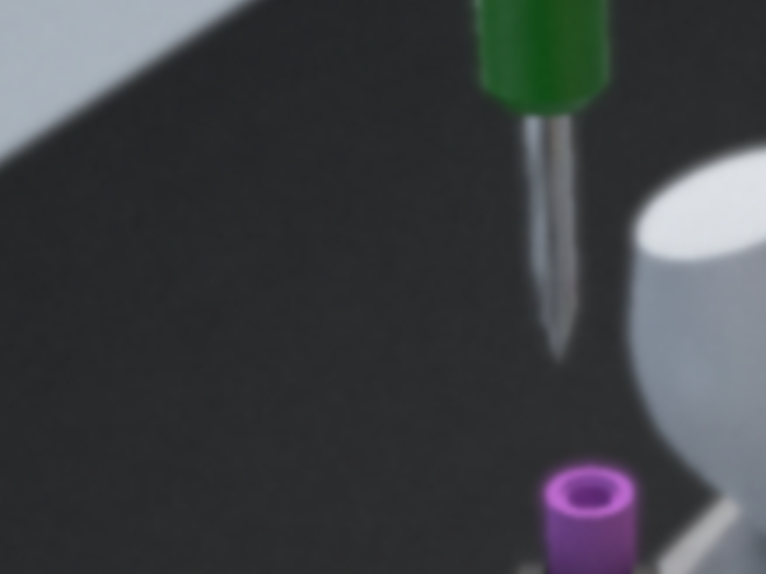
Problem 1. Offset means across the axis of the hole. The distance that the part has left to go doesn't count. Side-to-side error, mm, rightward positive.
-2.6 mm
